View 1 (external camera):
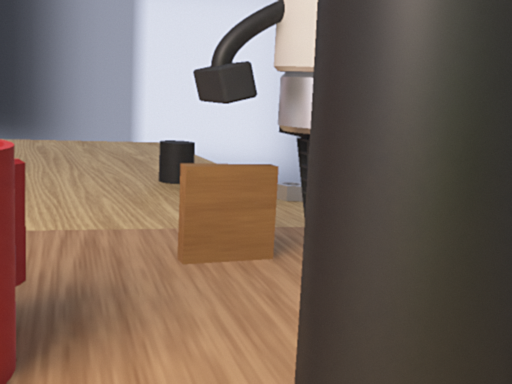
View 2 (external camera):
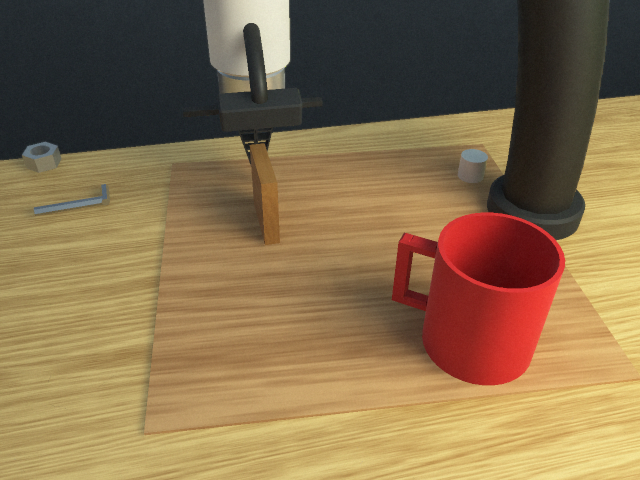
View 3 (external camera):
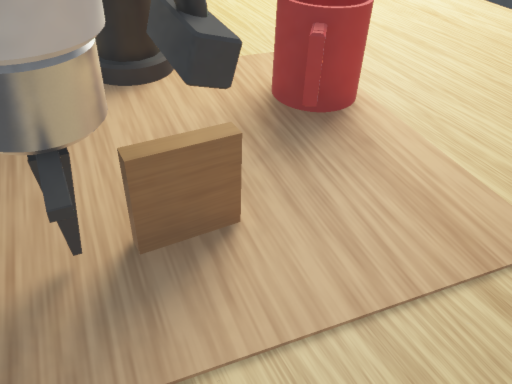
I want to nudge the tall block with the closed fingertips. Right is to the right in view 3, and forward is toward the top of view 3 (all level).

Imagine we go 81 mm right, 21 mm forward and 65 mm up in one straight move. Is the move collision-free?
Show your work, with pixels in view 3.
Path of the gripper's tip: [77, 251] to [218, 139]
Height above the table: 8 mm to 73 mm
After 36 mm, a finger hits the tall block at [117, 147].
Answer: No.
